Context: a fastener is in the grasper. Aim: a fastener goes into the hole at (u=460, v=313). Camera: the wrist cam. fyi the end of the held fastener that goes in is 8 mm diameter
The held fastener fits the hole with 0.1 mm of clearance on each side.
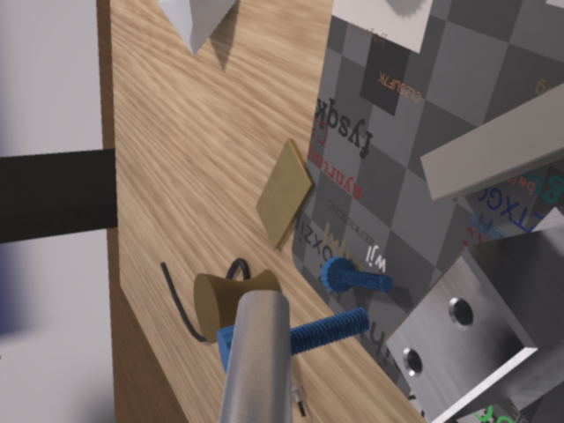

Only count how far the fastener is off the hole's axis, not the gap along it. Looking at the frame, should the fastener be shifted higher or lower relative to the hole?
Lower
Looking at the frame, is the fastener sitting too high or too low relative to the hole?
Too high
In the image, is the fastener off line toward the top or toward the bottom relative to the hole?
Toward the top
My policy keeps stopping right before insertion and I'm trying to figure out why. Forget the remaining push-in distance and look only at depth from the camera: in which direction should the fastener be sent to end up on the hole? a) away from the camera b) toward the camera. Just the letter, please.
b
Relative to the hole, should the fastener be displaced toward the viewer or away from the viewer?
Toward the viewer
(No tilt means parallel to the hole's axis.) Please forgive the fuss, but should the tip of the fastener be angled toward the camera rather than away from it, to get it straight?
No
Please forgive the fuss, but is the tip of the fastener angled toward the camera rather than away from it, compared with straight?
Yes
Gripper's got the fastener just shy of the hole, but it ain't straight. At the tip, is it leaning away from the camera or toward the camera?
Toward
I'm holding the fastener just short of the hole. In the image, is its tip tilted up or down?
Up
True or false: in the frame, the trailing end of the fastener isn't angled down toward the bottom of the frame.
False
